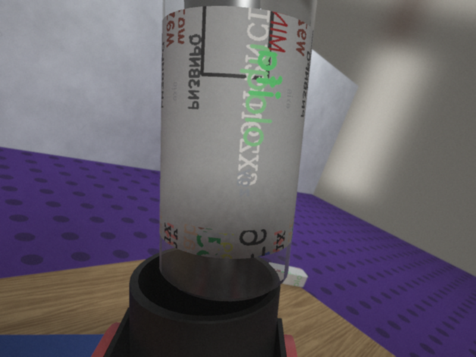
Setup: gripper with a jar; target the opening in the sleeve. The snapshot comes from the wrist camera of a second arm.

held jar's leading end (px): [224, 267]
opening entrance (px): [207, 274]
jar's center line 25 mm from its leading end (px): [228, 187]
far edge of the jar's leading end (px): [224, 244]
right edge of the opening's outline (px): [271, 276]
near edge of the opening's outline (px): [202, 315]
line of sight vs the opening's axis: 61.1 degrees
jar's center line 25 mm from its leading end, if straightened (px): [228, 187]
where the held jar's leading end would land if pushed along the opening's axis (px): [223, 273]
